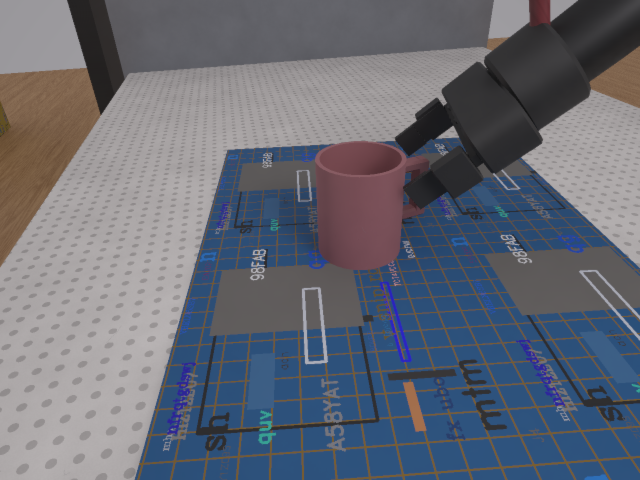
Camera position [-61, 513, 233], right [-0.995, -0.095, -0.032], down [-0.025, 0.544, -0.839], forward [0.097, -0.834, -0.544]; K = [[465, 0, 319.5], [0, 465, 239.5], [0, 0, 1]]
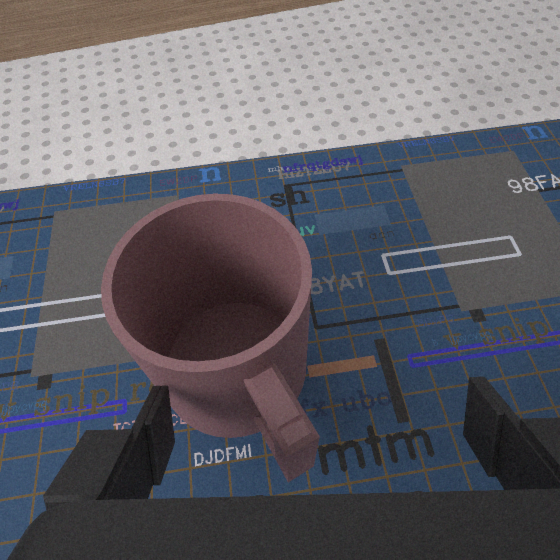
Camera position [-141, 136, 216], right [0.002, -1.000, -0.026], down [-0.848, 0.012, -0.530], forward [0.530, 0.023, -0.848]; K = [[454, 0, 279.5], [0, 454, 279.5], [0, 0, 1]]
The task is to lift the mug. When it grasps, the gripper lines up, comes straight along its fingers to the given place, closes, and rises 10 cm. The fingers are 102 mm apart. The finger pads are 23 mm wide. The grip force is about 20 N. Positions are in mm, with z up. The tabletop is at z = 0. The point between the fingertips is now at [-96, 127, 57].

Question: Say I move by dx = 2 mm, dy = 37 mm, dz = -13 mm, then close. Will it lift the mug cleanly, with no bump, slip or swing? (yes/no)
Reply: yes
